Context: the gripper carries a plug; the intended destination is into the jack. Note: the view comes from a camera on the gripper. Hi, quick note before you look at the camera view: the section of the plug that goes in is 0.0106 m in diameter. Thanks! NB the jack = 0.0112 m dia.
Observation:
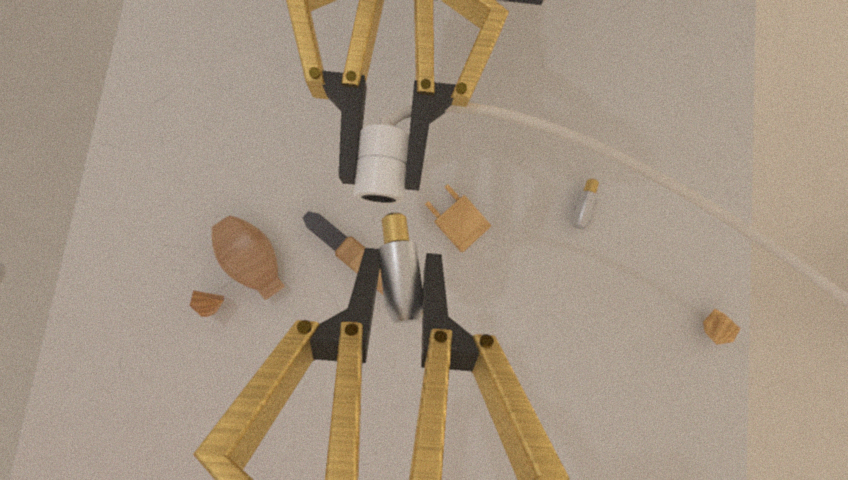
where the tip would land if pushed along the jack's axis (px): [395, 200]
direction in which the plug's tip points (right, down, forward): [-0.13, -0.95, 0.28]

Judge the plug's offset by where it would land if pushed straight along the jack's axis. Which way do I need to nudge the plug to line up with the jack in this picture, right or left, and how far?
Left, 6.9 mm
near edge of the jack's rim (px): [378, 196]

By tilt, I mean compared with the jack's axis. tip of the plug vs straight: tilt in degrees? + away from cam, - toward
+12°

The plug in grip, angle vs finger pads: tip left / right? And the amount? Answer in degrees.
left, 12°
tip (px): [393, 215]

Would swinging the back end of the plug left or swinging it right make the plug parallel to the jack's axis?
left

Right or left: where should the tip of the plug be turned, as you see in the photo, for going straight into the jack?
right
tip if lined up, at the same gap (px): [377, 214]
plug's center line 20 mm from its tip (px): [399, 261]
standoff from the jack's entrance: 6.6 mm
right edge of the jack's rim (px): [391, 200]
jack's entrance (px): [378, 198]
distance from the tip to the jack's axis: 6.9 mm
